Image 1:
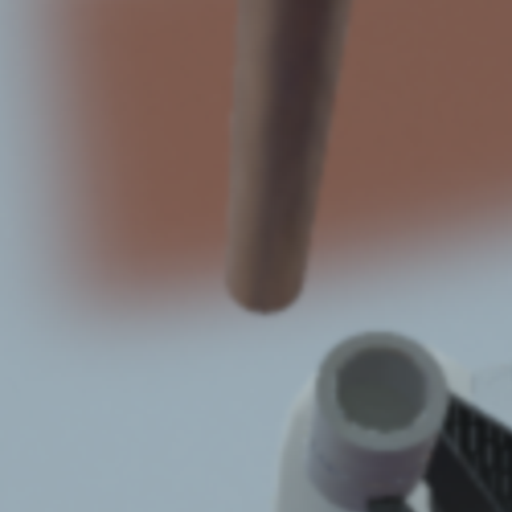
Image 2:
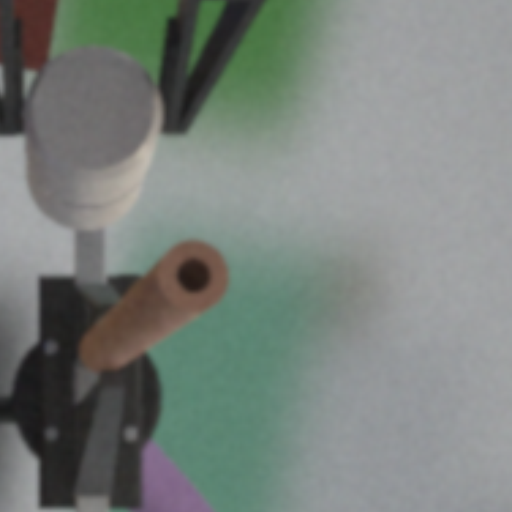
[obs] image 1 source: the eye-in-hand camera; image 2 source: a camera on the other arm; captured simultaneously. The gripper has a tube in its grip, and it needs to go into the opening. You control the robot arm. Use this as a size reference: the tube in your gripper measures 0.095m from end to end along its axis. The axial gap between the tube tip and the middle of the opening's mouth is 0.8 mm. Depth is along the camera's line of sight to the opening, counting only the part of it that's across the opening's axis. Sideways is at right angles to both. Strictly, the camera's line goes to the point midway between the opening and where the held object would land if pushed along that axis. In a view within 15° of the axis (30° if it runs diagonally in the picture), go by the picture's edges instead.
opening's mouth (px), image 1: [381, 389]
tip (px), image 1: [264, 278]
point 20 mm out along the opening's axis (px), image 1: [398, 327]
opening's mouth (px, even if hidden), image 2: [84, 173]
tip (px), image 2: [193, 275]
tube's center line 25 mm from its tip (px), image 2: [160, 302]
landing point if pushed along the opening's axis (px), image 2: [194, 274]
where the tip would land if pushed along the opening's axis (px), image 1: [264, 280]
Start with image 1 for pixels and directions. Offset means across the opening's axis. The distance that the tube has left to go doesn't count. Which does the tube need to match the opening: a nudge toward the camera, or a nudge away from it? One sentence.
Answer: It needs a nudge toward the camera.
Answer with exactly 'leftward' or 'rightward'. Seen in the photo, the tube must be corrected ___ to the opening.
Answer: rightward
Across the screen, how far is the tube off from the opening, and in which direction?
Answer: 21 mm to the left
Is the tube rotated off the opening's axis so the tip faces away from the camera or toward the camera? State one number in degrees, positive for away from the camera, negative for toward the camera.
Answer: 5.8
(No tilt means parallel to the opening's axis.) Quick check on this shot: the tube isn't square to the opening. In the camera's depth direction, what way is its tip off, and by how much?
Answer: Away from the camera, 5.8°
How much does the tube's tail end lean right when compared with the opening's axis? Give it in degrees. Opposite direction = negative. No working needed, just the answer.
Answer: 1.3
